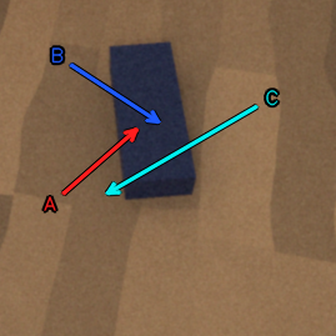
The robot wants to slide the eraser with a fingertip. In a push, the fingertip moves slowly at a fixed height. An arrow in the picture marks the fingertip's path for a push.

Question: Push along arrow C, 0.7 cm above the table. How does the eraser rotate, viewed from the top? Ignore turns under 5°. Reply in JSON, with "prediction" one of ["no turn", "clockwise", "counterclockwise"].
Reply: {"prediction": "clockwise"}
